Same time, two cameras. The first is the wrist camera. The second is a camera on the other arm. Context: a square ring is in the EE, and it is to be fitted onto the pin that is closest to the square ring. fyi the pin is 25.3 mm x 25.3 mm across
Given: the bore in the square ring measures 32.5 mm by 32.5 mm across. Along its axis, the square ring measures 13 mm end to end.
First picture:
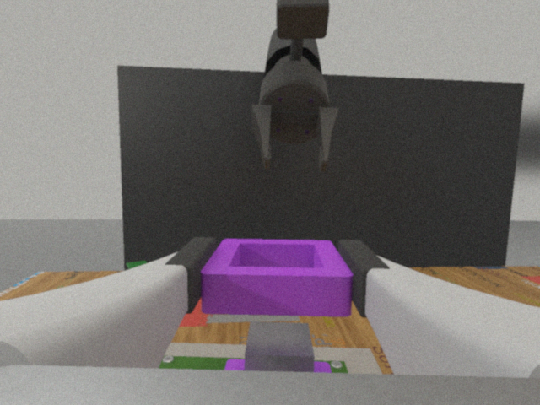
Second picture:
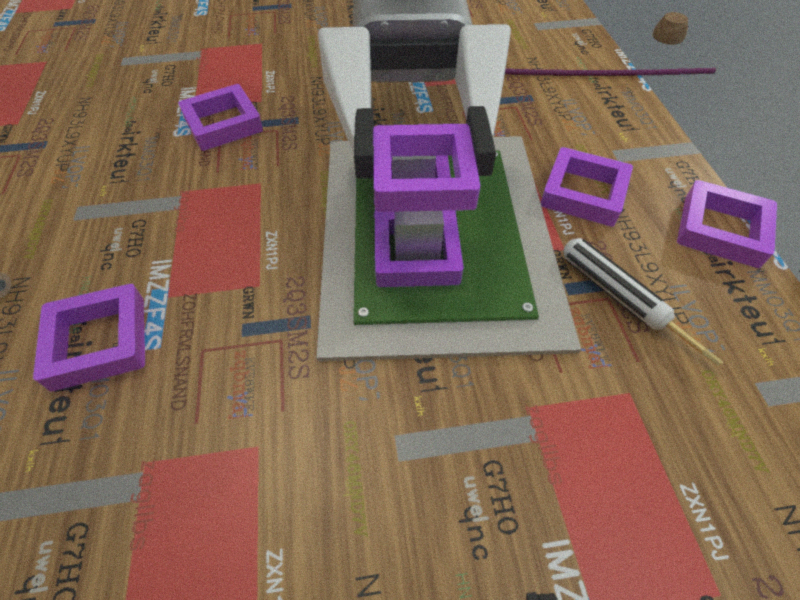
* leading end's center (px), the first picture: [276, 287]
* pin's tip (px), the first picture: [279, 337]
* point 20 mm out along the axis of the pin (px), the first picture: [280, 289]
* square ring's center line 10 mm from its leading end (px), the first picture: [276, 262]
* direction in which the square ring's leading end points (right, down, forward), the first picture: [-0.01, 0.99, 0.12]
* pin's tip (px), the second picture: [418, 207]
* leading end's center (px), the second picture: [422, 177]
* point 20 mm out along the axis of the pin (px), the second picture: [419, 178]
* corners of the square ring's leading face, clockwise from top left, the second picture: [374, 147], [465, 145], [477, 210], [375, 212]
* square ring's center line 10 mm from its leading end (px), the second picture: [423, 161]
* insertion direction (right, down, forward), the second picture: [0.01, 0.58, 0.81]
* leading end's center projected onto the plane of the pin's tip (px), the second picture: [421, 206]
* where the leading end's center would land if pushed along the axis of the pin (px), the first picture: [275, 337]
